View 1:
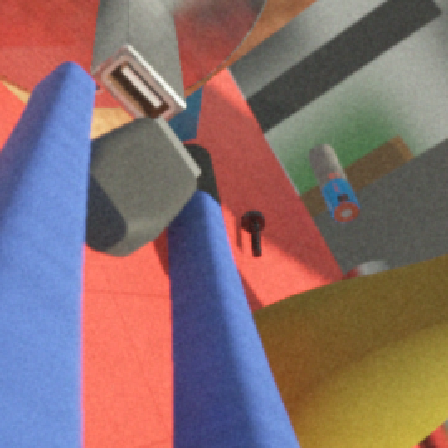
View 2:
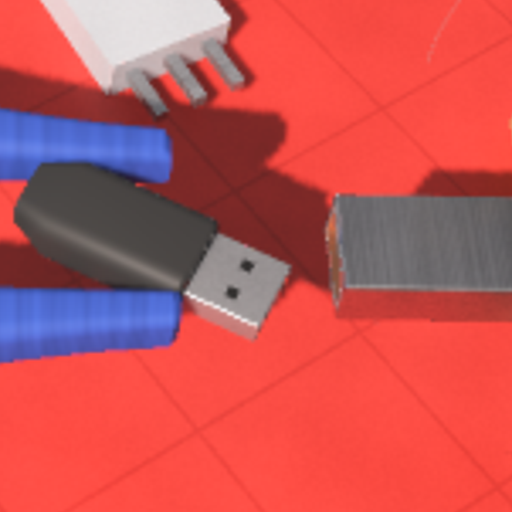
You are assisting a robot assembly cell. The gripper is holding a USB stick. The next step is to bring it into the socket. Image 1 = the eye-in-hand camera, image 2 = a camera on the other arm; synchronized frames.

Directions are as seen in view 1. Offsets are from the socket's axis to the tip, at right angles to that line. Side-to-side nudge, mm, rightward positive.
-5.3 mm
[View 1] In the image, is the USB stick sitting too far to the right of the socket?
Yes
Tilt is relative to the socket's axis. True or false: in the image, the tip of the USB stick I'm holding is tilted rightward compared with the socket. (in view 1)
True
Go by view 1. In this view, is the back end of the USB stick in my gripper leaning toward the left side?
Yes
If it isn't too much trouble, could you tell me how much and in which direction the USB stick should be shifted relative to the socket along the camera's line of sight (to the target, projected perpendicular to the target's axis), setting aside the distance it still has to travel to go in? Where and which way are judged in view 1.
6.7 mm toward the camera
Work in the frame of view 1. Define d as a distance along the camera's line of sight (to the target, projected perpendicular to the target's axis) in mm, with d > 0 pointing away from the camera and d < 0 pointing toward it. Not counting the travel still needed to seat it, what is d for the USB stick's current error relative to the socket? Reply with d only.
6.7
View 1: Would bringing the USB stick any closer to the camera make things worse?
No
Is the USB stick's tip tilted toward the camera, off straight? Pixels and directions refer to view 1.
No.
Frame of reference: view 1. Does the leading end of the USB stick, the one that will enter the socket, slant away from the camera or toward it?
away
